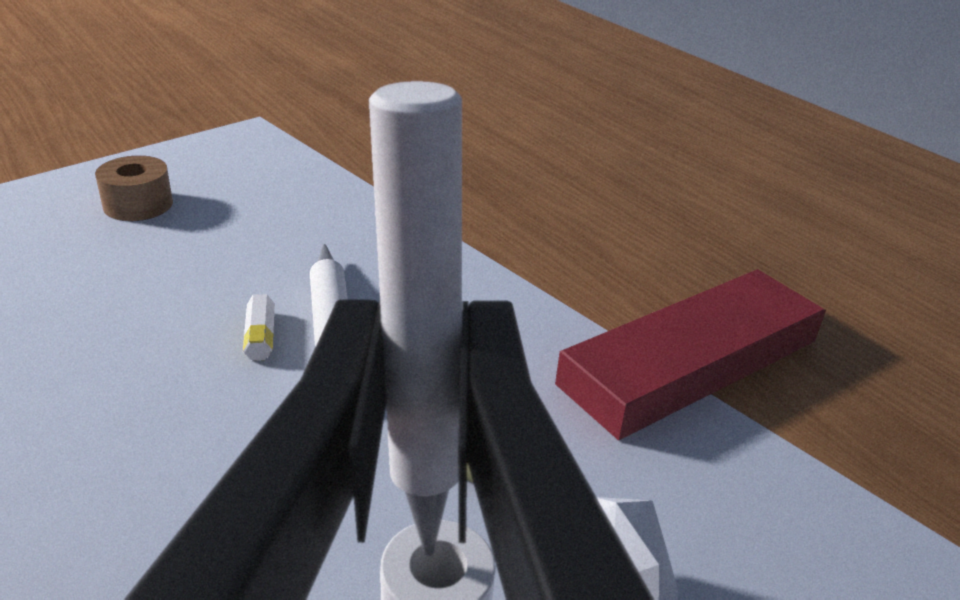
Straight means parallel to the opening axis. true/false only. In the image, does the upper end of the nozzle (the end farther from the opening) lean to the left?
true

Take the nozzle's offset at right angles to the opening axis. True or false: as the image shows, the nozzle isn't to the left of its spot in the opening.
False

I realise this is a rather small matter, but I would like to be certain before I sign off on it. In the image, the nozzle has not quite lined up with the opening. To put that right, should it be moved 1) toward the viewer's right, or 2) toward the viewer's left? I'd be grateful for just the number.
1

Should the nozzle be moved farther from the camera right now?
No

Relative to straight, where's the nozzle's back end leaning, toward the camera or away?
It's leaning away from the camera.

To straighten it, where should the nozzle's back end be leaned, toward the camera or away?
It should be leaned toward the camera.

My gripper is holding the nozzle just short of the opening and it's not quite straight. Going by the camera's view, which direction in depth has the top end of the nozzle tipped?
Away from the camera
